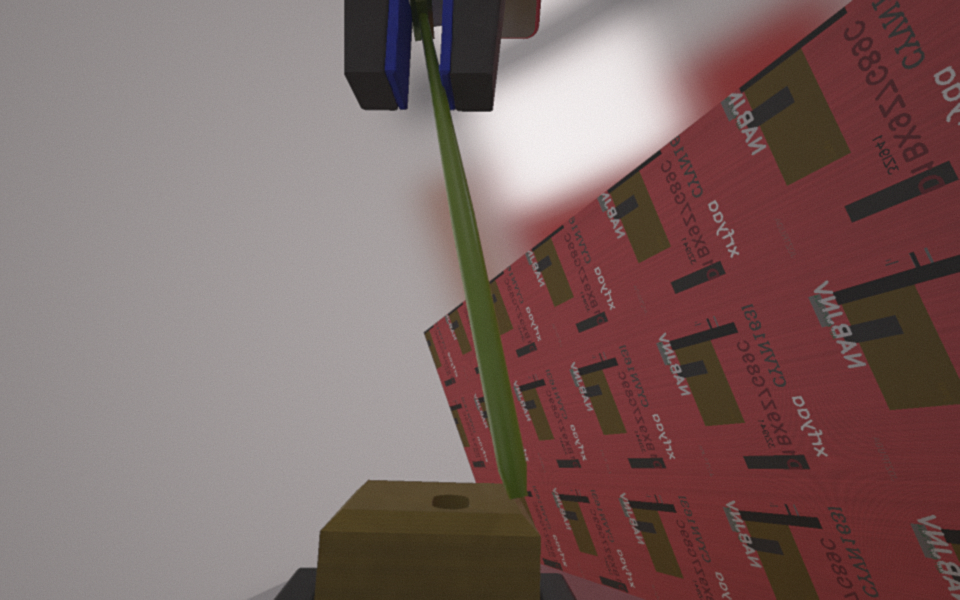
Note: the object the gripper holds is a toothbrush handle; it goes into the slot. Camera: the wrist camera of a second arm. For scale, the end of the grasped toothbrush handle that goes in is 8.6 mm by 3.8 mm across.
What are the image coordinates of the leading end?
(518, 497)
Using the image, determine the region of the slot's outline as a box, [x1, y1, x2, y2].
[431, 494, 469, 509]
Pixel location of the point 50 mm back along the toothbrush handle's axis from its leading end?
(456, 188)
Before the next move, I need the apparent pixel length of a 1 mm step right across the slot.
6.4
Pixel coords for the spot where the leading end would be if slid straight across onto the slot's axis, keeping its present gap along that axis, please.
(451, 482)
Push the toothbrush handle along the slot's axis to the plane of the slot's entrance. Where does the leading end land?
(517, 518)
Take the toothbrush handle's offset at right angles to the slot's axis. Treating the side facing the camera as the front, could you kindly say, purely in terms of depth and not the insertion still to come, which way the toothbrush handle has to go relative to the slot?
Toward the back
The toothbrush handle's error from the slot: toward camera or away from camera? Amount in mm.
Toward camera, 9.4 mm.
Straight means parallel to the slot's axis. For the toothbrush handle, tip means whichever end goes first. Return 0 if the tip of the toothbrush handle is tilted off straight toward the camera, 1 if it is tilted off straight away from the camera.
0
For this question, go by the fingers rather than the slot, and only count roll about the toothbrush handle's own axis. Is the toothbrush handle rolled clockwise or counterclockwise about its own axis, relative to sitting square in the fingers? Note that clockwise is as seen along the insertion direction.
counterclockwise
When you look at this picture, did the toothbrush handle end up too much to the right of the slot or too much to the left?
right
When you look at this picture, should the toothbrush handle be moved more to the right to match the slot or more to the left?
left
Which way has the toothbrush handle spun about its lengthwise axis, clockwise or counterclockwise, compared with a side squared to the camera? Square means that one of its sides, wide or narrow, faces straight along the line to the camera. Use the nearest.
counterclockwise
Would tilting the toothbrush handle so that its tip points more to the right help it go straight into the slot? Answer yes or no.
no
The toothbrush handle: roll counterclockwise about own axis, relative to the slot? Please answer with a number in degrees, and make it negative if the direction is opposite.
-1
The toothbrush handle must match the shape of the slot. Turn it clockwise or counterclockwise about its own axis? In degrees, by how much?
counterclockwise, 1°
